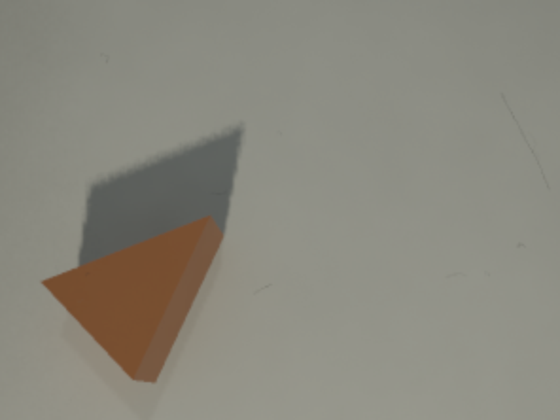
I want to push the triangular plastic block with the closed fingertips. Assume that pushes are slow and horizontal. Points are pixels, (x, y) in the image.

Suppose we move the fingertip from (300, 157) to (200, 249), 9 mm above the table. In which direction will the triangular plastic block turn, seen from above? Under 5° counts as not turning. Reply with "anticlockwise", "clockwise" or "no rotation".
no rotation
